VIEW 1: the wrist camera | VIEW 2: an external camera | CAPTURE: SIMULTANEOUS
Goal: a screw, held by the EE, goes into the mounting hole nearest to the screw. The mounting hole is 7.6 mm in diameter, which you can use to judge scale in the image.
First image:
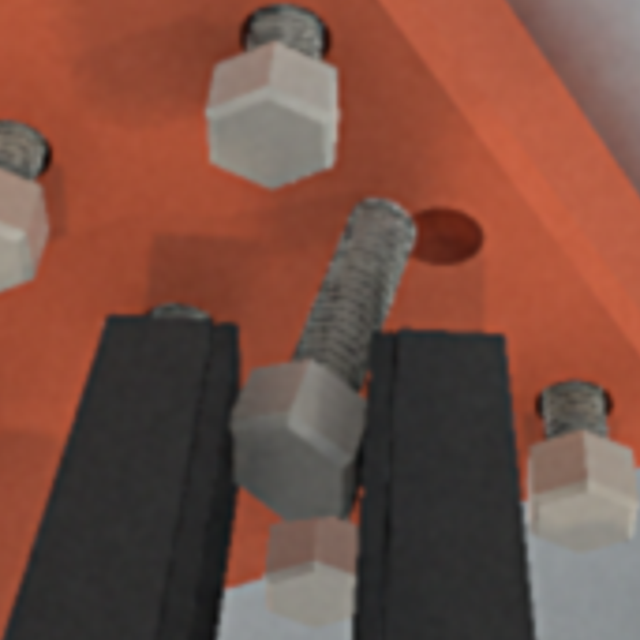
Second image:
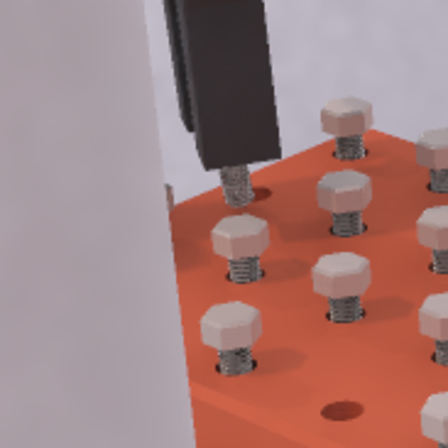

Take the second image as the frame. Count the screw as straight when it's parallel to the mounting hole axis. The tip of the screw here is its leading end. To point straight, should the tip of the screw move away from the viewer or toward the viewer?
toward
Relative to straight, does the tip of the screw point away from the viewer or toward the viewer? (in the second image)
away
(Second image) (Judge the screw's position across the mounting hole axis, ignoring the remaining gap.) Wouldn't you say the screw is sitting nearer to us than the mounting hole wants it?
Yes
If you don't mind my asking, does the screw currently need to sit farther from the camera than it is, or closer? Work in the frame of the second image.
farther
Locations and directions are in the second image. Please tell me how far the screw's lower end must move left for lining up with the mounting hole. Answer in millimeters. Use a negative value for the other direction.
-3
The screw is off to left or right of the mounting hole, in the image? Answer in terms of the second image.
Left
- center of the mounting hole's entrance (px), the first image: (441, 237)
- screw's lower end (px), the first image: (383, 223)
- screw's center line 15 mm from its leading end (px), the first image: (326, 372)
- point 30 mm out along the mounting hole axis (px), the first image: (439, 625)
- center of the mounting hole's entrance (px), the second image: (253, 194)
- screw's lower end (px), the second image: (239, 199)
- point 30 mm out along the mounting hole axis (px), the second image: (236, 52)
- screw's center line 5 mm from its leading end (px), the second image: (235, 179)
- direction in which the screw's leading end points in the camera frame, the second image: [0.07, 0.67, 0.74]
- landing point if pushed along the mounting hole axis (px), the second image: (240, 206)
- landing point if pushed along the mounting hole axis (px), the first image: (384, 207)
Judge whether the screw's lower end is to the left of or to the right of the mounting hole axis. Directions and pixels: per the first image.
left
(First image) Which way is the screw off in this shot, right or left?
It's off to the left.
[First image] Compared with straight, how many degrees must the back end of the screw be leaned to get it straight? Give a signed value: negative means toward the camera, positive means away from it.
+7°
